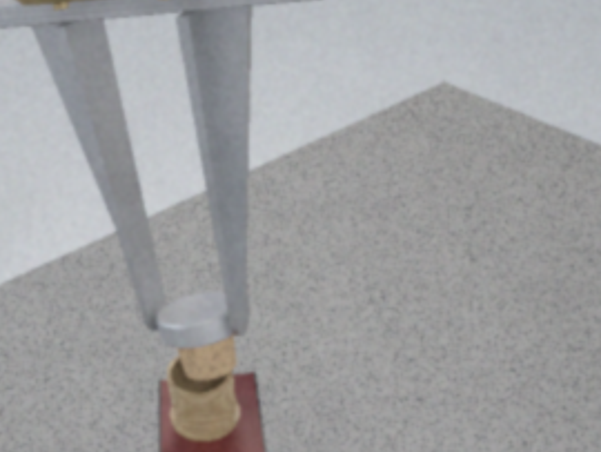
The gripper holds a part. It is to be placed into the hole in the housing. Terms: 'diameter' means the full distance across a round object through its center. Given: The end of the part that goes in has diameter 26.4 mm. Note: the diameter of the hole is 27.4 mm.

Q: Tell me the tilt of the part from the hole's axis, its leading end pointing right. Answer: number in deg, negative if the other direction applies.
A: +6
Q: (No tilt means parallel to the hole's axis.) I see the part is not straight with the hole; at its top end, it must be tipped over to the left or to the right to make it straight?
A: It must be tipped to the right.
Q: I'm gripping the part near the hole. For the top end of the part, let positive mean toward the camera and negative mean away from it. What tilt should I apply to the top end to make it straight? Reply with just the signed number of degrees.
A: 19
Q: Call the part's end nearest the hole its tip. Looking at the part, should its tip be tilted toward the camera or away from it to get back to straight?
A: away
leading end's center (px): (211, 366)
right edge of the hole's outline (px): (228, 368)
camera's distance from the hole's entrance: 28.8 cm
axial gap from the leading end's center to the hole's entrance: 4.5 mm
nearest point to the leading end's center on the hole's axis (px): (198, 364)
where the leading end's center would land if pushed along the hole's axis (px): (211, 373)
